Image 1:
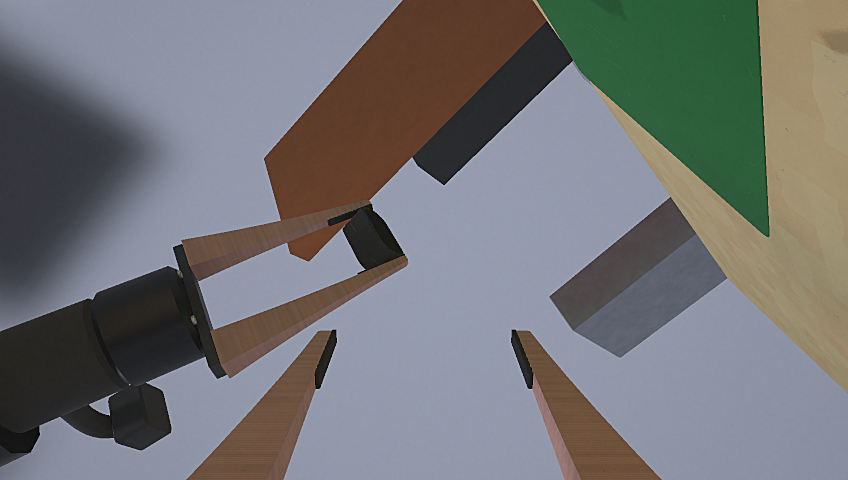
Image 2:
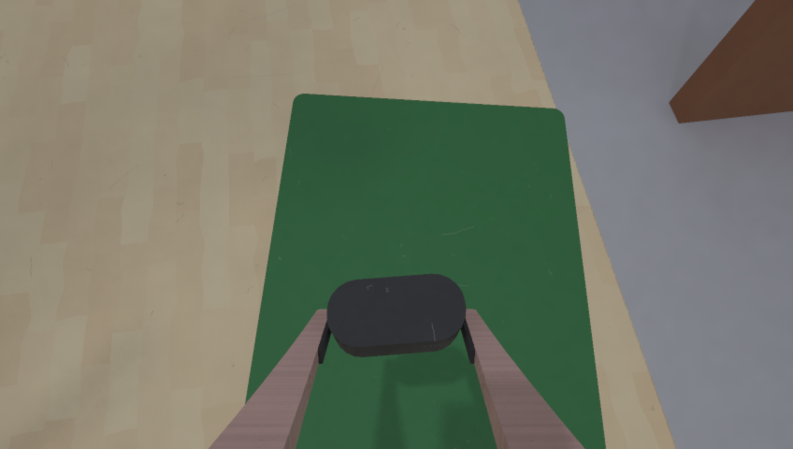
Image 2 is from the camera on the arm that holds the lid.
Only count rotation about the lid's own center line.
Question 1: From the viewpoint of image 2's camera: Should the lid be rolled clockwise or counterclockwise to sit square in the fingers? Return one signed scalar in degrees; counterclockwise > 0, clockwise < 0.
-5
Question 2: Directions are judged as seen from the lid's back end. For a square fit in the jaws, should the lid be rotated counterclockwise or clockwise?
clockwise
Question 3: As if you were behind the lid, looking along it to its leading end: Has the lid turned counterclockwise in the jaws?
yes
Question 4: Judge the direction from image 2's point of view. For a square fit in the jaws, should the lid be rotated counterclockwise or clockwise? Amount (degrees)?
5° clockwise
